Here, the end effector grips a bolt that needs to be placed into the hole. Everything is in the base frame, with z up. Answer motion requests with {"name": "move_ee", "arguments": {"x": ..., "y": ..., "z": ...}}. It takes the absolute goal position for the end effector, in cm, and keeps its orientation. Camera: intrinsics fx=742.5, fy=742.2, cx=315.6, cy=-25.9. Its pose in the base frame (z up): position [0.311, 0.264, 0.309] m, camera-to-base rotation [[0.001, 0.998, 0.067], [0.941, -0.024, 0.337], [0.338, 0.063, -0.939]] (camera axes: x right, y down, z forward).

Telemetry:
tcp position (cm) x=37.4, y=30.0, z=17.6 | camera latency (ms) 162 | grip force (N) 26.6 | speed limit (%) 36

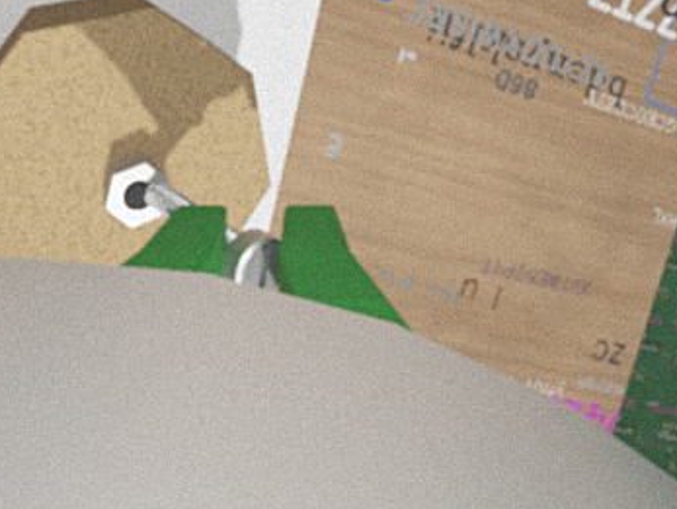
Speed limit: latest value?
36%
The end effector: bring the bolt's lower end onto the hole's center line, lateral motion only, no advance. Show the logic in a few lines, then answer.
Now at x=37.4, y=30.0, z=17.6
Move by x=0.0, y=-0.4, z=0.0
x: 37.4 + 0.0 = 37.4
y: 30.0 - 0.4 = 29.6
z: 17.6 + 0.0 = 17.6
Answer: {"name": "move_ee", "arguments": {"x": 37.4, "y": 29.6, "z": 17.6}}
